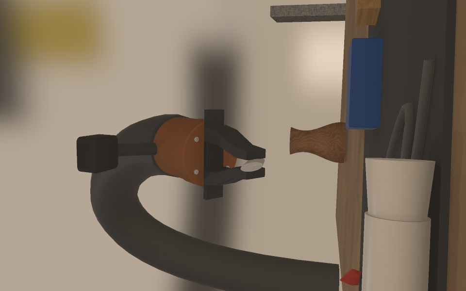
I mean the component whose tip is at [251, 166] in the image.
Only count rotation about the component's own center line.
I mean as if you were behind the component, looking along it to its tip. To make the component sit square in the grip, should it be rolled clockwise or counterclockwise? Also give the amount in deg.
Counterclockwise, 12°
